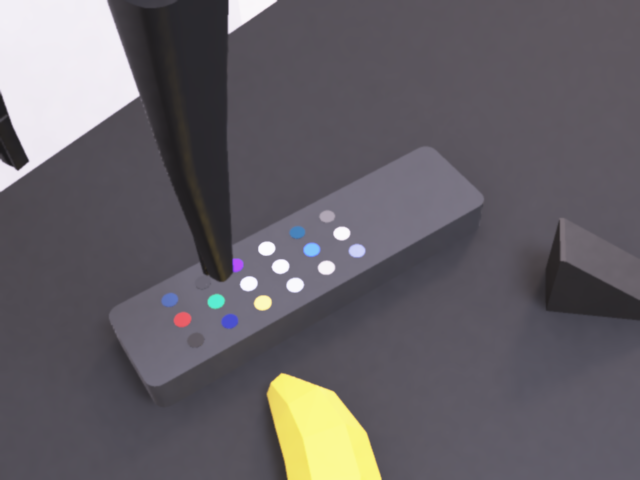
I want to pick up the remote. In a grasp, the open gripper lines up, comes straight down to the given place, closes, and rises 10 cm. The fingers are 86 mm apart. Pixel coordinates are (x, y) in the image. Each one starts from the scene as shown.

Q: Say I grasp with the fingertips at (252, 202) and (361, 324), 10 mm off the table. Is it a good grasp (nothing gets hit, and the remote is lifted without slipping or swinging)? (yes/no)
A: yes

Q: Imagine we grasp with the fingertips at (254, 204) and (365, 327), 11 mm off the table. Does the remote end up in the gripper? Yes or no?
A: Yes

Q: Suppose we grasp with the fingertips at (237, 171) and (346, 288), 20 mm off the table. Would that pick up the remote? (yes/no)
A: no

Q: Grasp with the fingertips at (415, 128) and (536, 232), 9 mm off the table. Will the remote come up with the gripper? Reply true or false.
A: false

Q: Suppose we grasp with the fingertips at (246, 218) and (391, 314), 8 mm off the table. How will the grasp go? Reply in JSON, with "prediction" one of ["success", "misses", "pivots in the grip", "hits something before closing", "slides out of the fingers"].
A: {"prediction": "success"}

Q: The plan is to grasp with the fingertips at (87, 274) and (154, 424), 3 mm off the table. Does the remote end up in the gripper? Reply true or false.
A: false

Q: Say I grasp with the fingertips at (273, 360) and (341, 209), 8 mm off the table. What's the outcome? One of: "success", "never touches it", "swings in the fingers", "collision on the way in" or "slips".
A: collision on the way in

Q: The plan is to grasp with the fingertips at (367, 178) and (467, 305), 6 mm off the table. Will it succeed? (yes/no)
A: yes

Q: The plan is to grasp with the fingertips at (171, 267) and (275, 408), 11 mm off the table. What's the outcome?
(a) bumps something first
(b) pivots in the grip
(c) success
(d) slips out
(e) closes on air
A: a

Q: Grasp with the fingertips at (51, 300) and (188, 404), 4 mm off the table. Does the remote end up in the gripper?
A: No.

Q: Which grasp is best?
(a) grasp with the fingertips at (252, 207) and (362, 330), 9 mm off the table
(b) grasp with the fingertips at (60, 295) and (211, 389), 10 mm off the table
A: (a)

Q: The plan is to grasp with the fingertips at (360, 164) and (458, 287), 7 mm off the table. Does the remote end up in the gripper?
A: Yes
